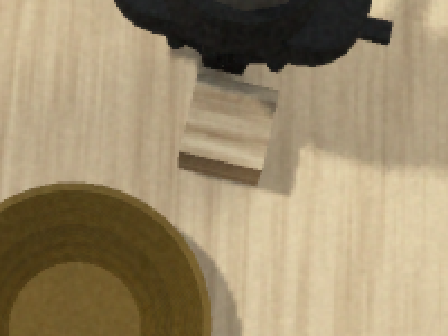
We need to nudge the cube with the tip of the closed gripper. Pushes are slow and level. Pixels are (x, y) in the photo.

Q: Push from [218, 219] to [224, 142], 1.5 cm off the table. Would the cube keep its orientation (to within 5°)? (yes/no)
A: yes

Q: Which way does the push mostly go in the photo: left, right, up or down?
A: up
